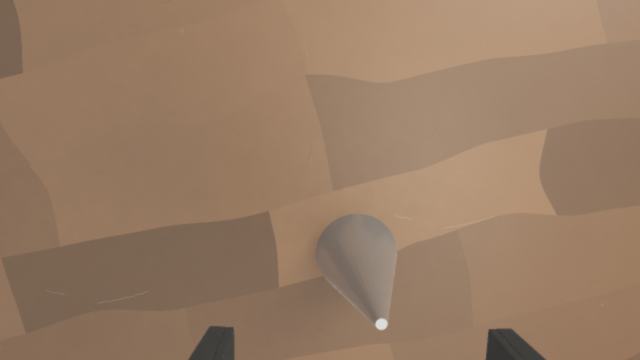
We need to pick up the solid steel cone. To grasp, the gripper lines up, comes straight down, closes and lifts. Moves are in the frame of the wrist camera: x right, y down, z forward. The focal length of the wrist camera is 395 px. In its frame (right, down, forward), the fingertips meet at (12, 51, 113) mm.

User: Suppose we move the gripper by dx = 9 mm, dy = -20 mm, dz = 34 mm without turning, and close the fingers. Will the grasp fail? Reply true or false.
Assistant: true
